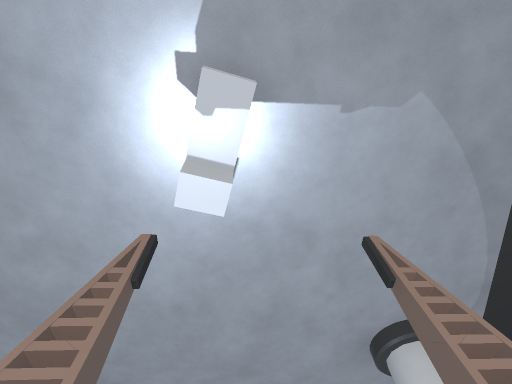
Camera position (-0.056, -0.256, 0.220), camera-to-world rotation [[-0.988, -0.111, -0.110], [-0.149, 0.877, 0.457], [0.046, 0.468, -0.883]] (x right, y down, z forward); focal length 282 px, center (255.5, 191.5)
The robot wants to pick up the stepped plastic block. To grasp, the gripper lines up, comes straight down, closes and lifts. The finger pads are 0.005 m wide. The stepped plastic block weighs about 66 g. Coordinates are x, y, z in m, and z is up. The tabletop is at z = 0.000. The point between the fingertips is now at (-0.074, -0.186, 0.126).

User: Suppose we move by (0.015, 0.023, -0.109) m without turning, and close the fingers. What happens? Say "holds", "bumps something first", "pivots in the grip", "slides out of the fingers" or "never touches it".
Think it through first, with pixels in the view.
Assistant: Open fingertips: (174, 174) and (282, 177)
Their height above the table: 0.017 m
Way in: clear.
The fingers overlap it by 0.018 m from their tips.
Width at the pads: 0.037 m
Once gripped, the pads press on it head-on.
Weight: about 66 g
Center of mass: (211, 156), 0.014 m horizontally from the middle of where it's gripped
The pads can hold that.
Answer: holds

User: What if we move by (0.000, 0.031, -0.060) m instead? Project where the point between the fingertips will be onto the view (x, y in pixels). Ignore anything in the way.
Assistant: (248, 221)

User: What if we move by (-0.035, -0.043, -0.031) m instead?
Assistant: (347, 130)
